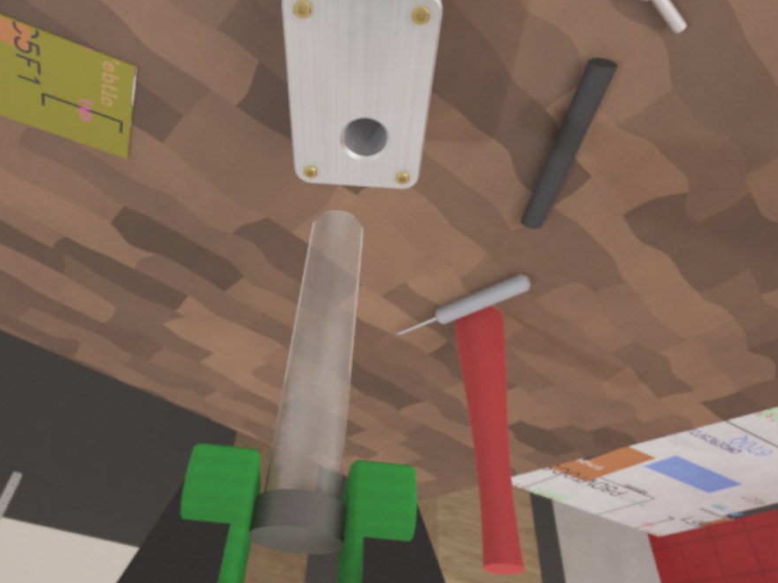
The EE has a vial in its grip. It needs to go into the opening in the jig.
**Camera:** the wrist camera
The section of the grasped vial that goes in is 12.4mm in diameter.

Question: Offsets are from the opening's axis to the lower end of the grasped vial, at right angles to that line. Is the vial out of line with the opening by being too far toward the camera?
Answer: Yes
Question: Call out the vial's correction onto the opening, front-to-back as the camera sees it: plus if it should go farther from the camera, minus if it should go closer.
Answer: +5 mm
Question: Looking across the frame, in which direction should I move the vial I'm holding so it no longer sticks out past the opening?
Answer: To the right.
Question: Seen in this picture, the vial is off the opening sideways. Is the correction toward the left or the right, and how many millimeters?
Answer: Toward the right, 4 mm
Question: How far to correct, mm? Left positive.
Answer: -4 mm
